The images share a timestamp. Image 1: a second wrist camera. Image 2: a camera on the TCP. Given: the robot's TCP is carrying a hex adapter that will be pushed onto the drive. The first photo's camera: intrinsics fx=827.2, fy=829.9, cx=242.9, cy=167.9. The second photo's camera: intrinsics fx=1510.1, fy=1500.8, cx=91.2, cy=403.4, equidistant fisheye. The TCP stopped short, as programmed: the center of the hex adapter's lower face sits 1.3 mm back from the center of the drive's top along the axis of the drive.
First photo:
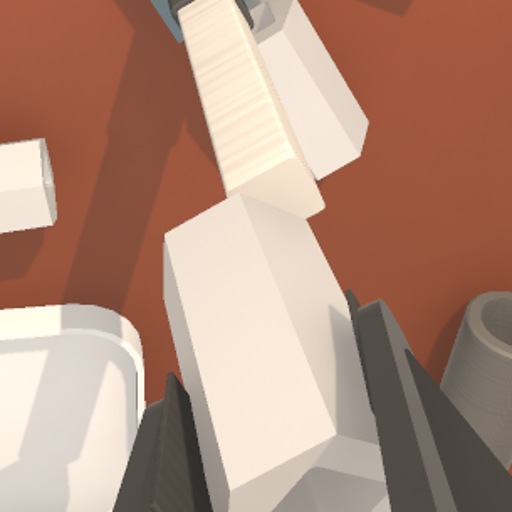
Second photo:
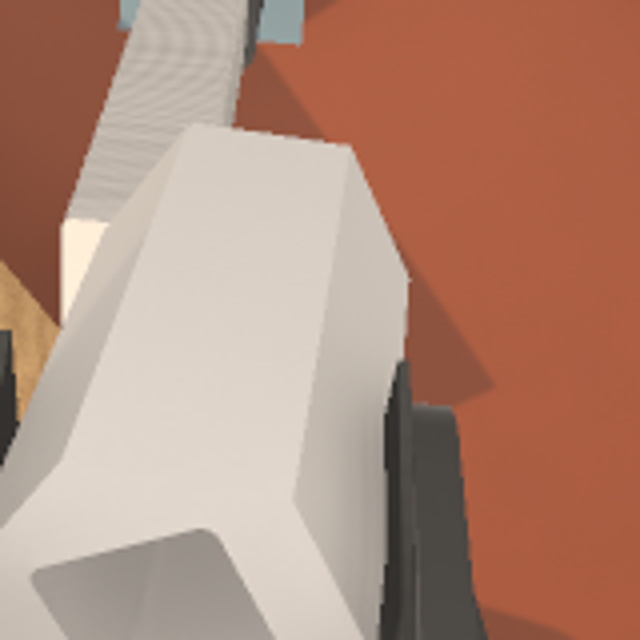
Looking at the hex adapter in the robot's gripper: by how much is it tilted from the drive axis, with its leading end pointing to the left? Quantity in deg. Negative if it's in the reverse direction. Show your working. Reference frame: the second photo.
Leading end at (256, 252)
30 mm back along its center line: (204, 455)
If it were straight, that would be at (230, 459)
The difference has a component of 25.7 px to the left
At about 13.87 px/mm, that's 25.7 / 13.87 = 1.9 mm
Its back end leans asin(1.9 / 30) = 4° that way, so its leading end points to the right
Answer: -4

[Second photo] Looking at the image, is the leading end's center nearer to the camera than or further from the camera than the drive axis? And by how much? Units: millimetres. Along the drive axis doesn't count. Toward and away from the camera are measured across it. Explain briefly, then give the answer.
The second photo: leading end at (256, 252), drive at (130, 284)
The first photo: leading end at (234, 258), drive at (276, 200)
Let g be the gap along the axis, d the offset away from the second photo's camera, and s the offset to the right in the second photo
s ≈ 10.6 mm
In the second photo it looks -5.5 mm out along the axis: 0.53 g + 0.84 d - 0.06 s = -5.5
In the first photo it looks 6.7 mm out along the axis: 0.64 g - 0.77 d + 0.07 s = 6.7
Solving: g = 1.3 mm, d = -6.6 mm
Answer: Nearer, 6.6 mm

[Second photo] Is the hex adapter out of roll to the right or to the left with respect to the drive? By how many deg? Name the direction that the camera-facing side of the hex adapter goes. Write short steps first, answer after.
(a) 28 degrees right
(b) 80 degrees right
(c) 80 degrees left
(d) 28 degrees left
Across its leading end, its midline runs from (137, 290) to (380, 212)
Matched to the drive, that would run from (124, 235) to (389, 270)
So it's rolled about 28° to the left
Answer: d
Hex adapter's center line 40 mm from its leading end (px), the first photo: (304, 456)
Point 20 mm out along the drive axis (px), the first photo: (306, 285)
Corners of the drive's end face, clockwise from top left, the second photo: (62, 218), (203, 231), (195, 348), (61, 335)
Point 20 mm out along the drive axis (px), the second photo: (97, 412)
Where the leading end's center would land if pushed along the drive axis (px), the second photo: (257, 244)
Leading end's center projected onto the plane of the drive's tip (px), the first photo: (232, 253)
